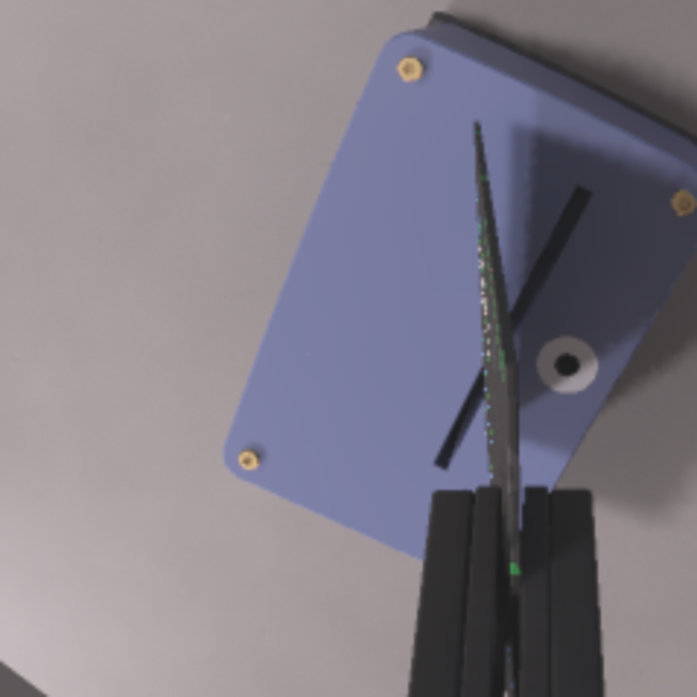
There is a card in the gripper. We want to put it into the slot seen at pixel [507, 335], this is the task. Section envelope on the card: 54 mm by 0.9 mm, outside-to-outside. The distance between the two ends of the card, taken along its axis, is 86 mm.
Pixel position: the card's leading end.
[483, 288]
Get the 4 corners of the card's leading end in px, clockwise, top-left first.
[473, 129], [480, 129], [491, 429], [486, 429]
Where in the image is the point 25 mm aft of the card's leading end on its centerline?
[489, 353]
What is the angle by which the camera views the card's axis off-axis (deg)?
21
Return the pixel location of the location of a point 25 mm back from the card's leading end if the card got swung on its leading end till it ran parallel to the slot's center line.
[460, 343]
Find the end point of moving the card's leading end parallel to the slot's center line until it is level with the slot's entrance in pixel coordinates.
[486, 280]
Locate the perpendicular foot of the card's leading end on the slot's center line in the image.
[504, 345]
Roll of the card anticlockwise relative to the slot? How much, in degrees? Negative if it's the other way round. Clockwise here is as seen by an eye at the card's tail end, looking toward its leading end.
+27
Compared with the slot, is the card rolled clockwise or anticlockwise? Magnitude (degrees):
27° anticlockwise
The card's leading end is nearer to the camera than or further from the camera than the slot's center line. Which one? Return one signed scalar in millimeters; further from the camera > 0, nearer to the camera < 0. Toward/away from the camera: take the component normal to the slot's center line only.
-8.0
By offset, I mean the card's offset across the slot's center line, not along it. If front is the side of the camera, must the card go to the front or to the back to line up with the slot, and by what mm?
To the back, 8.0 mm.
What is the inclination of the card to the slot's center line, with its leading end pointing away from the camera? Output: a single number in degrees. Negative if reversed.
0
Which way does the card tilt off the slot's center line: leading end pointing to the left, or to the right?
left
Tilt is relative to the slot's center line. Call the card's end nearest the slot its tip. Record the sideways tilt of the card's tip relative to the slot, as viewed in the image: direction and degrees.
Left, 10°
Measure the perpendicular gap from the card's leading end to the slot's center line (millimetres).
10.1
